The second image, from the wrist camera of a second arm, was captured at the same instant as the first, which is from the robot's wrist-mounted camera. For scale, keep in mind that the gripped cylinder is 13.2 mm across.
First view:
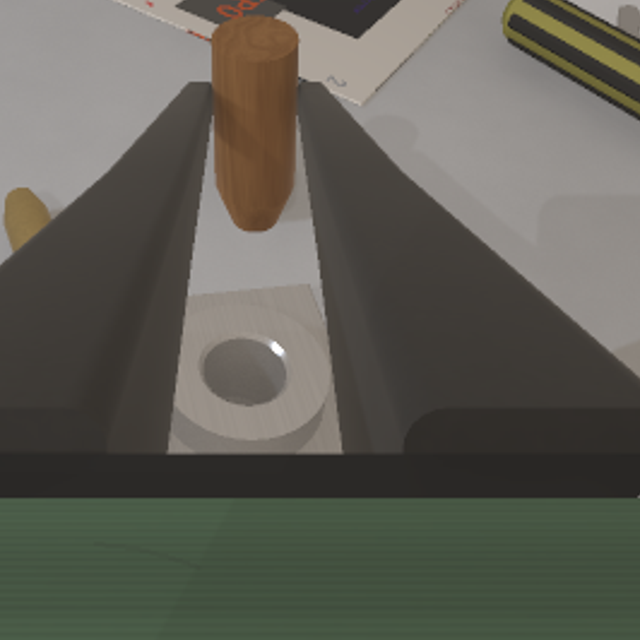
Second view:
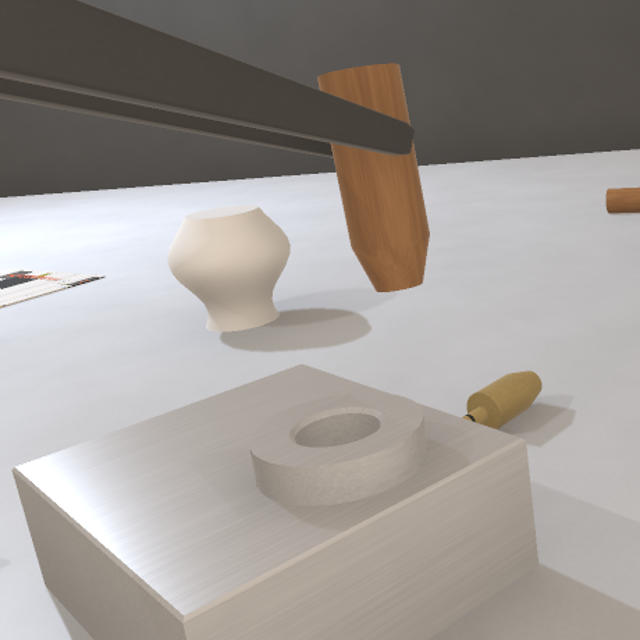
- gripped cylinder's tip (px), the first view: (255, 216)
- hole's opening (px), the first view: (245, 367)
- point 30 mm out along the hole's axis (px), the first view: (266, 234)
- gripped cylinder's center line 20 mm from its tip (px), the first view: (255, 120)
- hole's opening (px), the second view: (337, 426)
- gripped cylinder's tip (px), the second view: (399, 286)
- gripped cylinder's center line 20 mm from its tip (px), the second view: (376, 167)
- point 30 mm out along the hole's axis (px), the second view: (307, 249)
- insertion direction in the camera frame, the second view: [0.10, 0.95, 0.28]
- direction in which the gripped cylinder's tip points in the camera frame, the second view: [0.16, 0.97, 0.19]
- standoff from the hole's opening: 21 mm
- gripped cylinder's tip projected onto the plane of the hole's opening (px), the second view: (415, 400)
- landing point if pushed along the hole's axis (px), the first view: (242, 302)
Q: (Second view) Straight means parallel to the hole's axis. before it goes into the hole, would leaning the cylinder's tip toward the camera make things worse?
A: yes
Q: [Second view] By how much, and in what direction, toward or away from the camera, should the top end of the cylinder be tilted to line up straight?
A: 6° toward the camera
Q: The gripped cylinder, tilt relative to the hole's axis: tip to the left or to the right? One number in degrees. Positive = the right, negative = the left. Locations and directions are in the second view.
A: 2
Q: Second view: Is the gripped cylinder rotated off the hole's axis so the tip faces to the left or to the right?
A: right
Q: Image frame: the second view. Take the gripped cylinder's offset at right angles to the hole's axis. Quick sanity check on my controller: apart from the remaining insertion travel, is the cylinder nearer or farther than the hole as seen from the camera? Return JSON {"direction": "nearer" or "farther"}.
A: {"direction": "farther"}
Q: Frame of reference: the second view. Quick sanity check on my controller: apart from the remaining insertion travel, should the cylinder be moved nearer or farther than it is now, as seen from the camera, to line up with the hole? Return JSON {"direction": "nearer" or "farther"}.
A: {"direction": "nearer"}
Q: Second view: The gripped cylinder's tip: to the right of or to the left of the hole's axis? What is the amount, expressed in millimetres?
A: 14 mm right
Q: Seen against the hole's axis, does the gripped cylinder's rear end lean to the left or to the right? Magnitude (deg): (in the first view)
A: 6 deg left
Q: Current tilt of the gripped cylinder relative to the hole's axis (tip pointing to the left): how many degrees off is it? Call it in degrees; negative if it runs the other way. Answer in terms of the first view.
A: -6
